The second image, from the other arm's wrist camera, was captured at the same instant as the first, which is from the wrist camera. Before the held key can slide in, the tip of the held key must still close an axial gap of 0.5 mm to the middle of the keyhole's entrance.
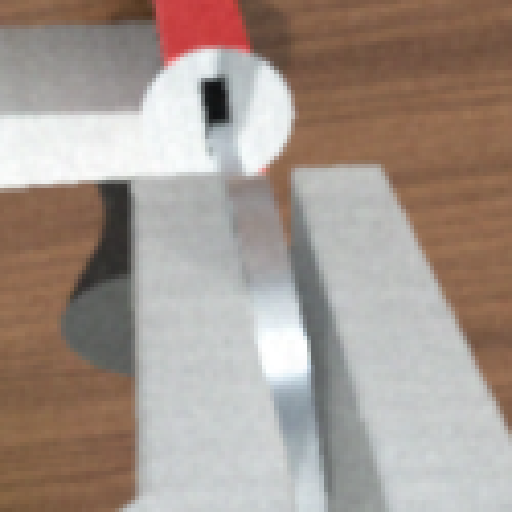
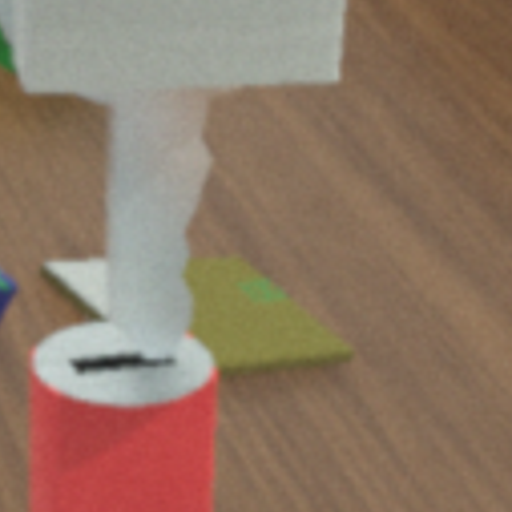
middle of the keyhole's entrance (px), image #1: (217, 116)
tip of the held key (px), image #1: (221, 145)
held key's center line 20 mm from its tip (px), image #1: (249, 264)
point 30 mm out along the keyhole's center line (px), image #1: (261, 303)
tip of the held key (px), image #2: (157, 352)
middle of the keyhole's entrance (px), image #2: (122, 362)
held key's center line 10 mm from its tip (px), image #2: (159, 229)
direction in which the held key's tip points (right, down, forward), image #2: [0.03, 0.92, 0.38]
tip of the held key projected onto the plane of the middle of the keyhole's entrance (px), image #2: (157, 358)
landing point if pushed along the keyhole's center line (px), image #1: (220, 142)
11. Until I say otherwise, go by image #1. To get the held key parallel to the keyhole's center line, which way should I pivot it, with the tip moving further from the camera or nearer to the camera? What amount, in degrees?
0.5 deg nearer
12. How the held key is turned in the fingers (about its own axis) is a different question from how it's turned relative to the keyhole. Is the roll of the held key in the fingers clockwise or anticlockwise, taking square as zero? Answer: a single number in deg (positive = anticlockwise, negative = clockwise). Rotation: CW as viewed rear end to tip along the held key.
6.2
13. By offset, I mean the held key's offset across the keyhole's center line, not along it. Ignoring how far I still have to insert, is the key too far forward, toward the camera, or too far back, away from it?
It's too far back.
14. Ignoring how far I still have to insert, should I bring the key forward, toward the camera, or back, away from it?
I should bring it forward.
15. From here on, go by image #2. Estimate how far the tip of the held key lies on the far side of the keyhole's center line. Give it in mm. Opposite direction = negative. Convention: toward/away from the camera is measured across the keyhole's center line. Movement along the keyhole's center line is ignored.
0.8
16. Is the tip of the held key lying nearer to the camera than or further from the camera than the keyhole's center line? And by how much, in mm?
0.8 mm further
